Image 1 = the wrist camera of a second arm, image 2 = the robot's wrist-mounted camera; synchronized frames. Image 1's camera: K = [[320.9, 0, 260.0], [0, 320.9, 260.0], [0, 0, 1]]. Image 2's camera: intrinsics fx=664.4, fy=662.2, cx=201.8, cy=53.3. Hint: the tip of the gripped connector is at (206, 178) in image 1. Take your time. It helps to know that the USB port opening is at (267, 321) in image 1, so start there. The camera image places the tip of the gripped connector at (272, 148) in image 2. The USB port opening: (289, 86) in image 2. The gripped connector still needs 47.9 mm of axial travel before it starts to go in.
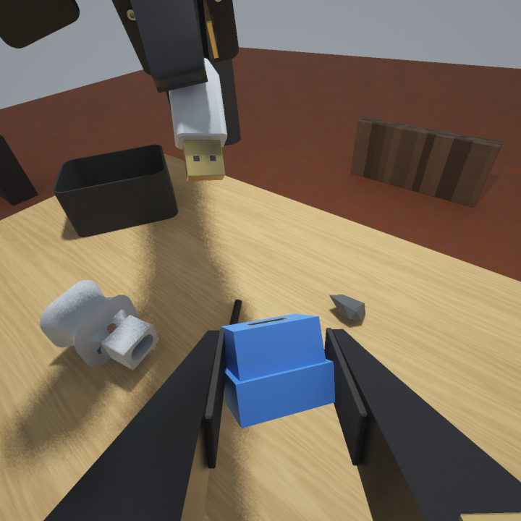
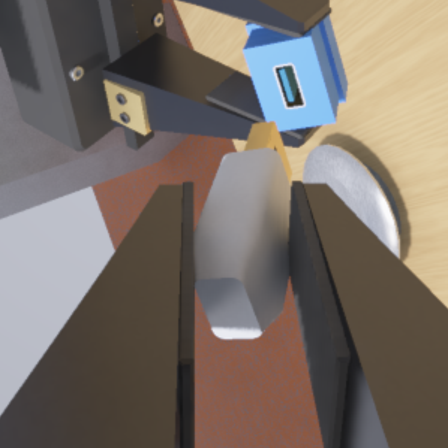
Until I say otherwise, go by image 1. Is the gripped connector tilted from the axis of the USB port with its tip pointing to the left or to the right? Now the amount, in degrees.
0 deg

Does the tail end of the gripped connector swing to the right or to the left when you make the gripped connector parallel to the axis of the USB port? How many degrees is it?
0 deg

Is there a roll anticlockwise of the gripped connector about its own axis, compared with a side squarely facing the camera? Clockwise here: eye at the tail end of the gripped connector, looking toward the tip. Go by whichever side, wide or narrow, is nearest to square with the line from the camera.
yes

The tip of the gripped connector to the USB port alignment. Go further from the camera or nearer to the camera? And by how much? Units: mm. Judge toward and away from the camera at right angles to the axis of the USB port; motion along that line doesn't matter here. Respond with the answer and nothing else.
4 mm nearer

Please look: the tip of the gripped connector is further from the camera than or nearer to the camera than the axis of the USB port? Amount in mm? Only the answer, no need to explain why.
4 mm further

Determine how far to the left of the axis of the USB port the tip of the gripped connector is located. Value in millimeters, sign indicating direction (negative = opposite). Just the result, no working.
13

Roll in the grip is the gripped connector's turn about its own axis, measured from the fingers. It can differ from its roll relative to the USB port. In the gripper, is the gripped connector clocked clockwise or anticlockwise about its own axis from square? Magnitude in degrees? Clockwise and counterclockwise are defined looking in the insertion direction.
19 deg anticlockwise
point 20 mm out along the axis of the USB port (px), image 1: (258, 256)
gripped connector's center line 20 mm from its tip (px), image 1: (198, 119)
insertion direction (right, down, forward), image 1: [0.14, 0.99, -0.08]
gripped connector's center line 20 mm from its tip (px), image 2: (253, 217)
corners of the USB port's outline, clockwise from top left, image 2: (274, 67), (292, 64), (304, 105), (287, 108)
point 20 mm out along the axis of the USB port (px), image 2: (278, 127)
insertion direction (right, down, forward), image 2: [0.25, -0.44, 0.86]
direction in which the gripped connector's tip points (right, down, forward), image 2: [0.25, -0.44, 0.86]
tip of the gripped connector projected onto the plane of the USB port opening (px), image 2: (302, 41)
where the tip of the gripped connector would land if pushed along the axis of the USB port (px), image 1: (225, 326)
